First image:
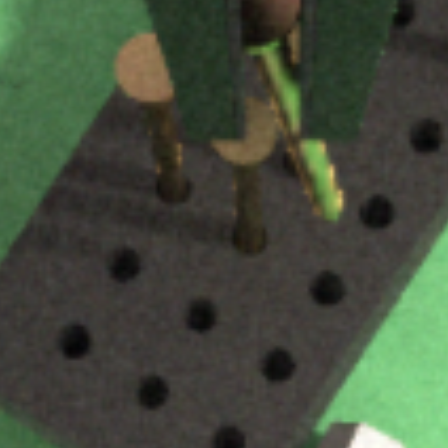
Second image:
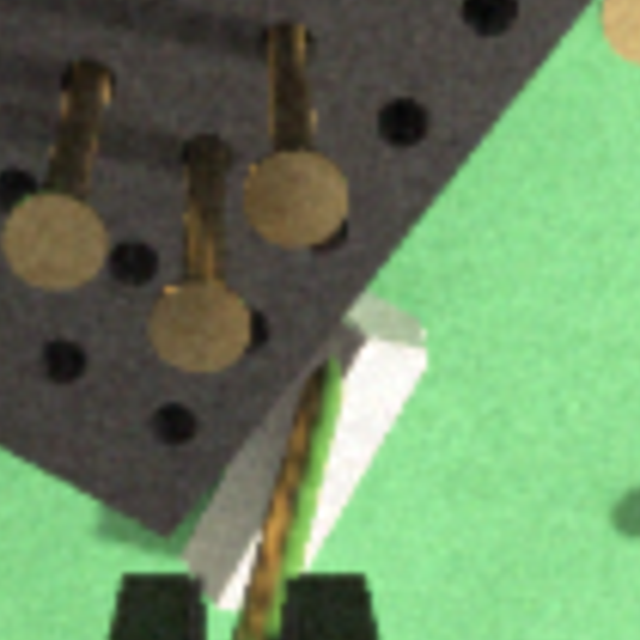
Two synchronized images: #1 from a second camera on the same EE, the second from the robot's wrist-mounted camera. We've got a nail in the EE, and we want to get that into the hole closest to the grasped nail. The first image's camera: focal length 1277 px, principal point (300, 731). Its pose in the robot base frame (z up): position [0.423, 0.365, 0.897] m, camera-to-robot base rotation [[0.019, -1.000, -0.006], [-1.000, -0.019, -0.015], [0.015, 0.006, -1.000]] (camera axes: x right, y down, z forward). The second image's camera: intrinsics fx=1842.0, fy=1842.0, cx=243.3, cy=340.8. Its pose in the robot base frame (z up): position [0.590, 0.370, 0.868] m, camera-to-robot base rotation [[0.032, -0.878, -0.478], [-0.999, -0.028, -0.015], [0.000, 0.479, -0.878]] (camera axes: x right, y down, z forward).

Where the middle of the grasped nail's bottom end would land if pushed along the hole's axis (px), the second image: (320, 230)
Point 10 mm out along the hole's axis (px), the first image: (329, 268)
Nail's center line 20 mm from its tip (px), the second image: (303, 467)
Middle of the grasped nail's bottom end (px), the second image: (331, 358)
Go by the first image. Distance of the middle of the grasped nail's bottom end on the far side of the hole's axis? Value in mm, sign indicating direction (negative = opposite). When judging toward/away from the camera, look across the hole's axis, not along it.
-0.1
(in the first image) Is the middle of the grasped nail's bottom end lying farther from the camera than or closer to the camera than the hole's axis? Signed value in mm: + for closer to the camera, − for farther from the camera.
+0.1
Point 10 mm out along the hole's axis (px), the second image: (325, 267)
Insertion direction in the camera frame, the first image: [-0.02, -0.01, 1.00]
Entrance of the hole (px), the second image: (322, 229)
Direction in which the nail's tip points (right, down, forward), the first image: [0.16, -0.03, 0.99]
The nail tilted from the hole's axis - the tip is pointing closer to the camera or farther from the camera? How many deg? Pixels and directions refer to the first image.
3° farther
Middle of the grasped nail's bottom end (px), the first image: (333, 220)
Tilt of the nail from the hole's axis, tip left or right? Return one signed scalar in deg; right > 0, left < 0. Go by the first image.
+10
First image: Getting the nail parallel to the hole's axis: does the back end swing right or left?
Right
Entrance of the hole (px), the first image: (326, 289)
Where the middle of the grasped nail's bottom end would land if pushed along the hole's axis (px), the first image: (326, 289)
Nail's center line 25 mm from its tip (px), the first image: (308, 151)
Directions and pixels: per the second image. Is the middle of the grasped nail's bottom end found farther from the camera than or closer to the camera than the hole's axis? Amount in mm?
0.0 mm
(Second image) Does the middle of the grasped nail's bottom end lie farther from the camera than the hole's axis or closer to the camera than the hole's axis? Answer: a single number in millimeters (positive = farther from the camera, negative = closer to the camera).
0.0
